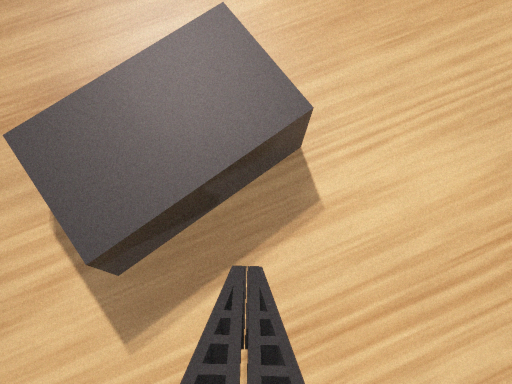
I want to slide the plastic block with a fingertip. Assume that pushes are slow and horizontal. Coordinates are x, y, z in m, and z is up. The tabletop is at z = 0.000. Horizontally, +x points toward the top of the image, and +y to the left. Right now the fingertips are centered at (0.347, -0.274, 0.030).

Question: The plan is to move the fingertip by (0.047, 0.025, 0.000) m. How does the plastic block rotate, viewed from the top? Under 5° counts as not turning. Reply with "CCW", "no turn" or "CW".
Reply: no turn

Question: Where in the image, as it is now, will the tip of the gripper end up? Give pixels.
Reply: (177, 142)

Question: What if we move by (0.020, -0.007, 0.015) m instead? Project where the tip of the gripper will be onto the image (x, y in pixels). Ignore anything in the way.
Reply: (268, 205)

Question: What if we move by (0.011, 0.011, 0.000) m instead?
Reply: (215, 243)

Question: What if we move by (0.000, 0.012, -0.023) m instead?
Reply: (216, 281)

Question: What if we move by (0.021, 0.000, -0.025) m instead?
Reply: (246, 227)

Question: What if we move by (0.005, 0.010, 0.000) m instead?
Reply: (215, 261)

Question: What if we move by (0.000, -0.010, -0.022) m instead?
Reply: (271, 281)

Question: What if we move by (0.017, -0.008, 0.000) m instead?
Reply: (269, 225)
